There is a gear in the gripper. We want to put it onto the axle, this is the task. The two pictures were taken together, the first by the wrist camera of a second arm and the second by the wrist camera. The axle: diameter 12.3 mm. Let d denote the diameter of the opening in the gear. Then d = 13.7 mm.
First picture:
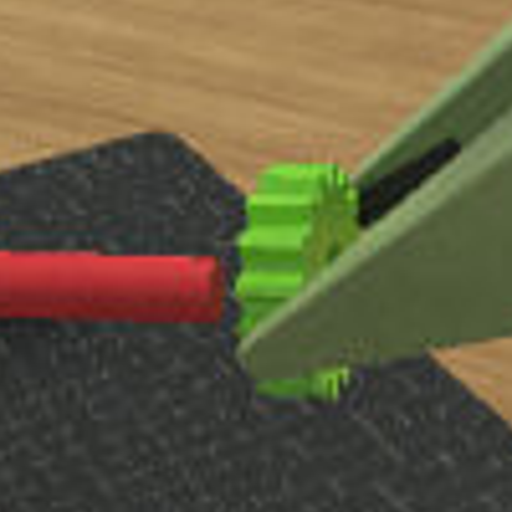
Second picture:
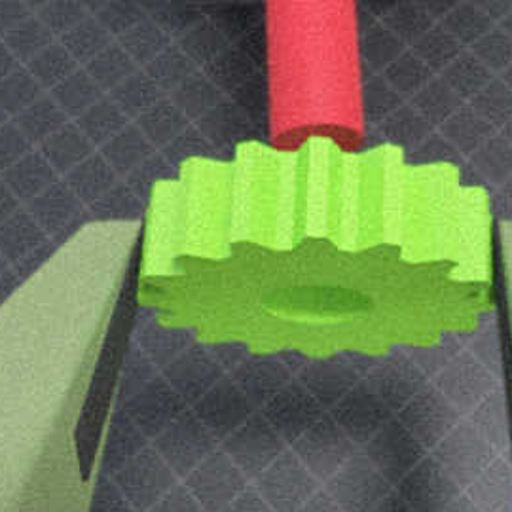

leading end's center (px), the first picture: (274, 279)
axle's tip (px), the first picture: (217, 291)
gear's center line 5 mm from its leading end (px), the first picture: (300, 280)
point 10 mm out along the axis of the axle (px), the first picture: (270, 292)
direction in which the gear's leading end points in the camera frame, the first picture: [-0.98, -0.02, 0.20]
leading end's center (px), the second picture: (321, 215)
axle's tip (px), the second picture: (317, 142)
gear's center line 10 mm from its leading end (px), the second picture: (318, 291)
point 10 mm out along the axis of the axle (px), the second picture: (321, 214)
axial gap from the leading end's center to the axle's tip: 11 mm
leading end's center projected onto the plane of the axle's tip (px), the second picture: (316, 134)
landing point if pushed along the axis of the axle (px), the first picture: (216, 277)
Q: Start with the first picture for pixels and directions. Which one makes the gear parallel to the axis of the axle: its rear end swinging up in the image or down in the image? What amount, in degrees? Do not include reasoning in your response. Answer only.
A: 0°
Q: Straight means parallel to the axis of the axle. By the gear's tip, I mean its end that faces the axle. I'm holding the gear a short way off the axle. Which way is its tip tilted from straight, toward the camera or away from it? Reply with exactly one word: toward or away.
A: away
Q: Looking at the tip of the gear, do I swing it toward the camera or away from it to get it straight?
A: Toward
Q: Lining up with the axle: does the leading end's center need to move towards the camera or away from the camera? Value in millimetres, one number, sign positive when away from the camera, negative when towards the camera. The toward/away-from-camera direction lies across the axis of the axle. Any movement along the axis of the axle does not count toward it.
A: +1
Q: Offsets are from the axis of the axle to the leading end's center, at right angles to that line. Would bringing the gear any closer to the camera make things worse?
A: Yes
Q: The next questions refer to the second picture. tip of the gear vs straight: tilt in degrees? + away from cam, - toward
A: +3°
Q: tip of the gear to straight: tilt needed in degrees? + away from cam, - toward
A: -3°
